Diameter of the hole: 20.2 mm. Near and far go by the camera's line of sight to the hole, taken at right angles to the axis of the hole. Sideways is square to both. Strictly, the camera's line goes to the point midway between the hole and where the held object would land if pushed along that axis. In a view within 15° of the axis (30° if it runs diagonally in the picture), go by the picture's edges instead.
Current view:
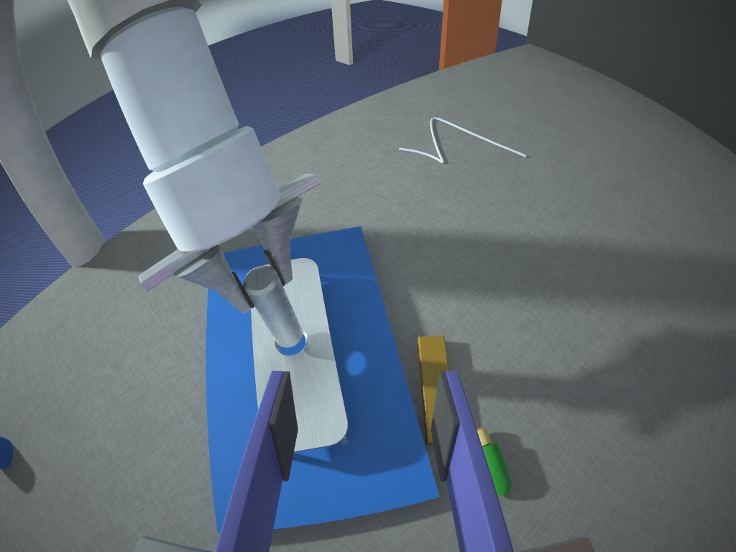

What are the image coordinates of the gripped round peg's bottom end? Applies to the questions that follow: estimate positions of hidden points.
[289, 335]
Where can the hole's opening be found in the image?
[291, 340]
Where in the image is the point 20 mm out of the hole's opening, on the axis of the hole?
[284, 326]
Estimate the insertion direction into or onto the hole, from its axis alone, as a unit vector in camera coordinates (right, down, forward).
[0.03, 0.60, 0.80]
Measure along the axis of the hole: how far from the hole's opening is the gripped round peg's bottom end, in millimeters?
7 mm
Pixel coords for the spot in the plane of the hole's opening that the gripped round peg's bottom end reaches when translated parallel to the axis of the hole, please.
[291, 340]
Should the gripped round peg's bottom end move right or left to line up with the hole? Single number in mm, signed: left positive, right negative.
0
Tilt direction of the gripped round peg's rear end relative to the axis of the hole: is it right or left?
Left
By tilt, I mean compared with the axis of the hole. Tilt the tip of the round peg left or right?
Left
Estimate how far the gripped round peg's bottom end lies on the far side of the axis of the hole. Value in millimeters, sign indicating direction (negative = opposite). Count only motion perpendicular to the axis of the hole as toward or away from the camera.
0
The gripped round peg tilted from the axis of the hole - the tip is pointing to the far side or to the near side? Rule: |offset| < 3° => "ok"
ok
